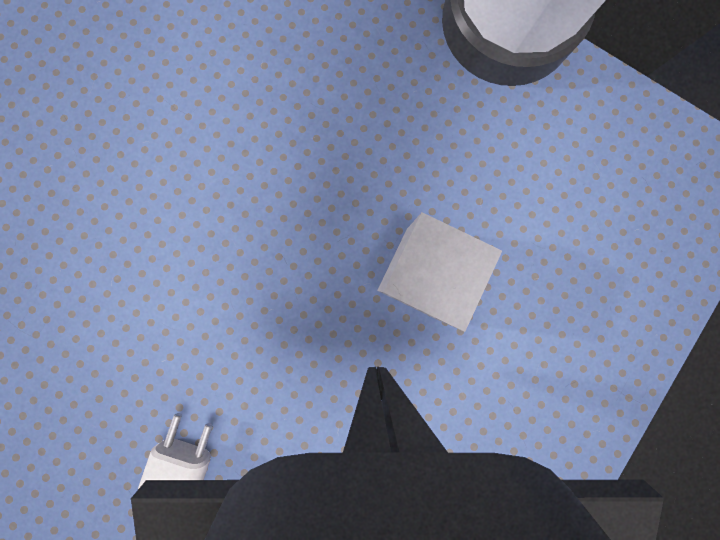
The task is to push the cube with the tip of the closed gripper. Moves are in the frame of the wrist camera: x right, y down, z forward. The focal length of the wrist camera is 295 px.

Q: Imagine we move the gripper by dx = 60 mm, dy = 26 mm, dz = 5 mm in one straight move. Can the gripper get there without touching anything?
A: Yes

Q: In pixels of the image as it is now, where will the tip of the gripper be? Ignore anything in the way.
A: [490, 416]

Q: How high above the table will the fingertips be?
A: 30 mm

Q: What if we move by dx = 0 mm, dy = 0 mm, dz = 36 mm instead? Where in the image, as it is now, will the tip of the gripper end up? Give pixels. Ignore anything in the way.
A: [373, 351]

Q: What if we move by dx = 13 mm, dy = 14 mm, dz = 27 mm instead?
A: [396, 377]
